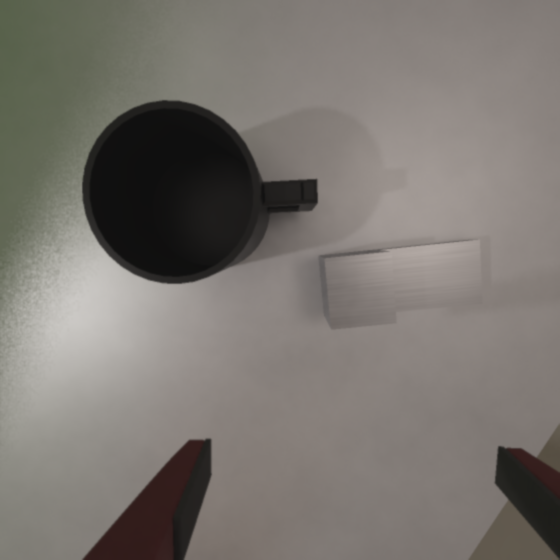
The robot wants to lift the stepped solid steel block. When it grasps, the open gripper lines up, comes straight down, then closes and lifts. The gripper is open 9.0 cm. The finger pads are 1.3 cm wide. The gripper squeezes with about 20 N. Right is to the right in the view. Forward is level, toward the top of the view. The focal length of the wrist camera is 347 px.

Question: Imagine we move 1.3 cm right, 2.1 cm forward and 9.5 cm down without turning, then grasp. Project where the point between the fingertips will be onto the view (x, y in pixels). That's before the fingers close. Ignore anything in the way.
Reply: (344, 324)

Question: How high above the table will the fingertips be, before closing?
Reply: 4.7 cm

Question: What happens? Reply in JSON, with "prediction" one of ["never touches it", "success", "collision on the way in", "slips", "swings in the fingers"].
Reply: {"prediction": "never touches it"}
